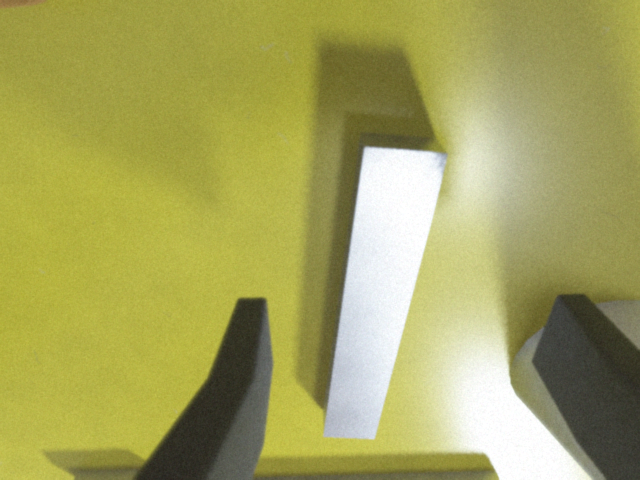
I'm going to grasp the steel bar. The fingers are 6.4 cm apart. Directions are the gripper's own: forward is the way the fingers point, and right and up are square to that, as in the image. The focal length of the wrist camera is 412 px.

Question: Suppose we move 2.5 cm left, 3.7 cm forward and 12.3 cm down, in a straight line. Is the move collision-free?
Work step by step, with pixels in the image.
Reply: Path of the gripper's tip: [406, 332] to [311, 464]
Height above the table: 4.8 cm to 1.1 cm
Nothing is in the way.
Answer: Yes

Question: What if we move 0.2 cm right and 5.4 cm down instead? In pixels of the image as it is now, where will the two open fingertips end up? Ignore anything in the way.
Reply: [290, 461] and [500, 459]

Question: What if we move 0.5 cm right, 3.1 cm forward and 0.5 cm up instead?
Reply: [297, 243] and [517, 240]

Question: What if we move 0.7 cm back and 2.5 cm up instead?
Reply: [257, 265] and [600, 261]
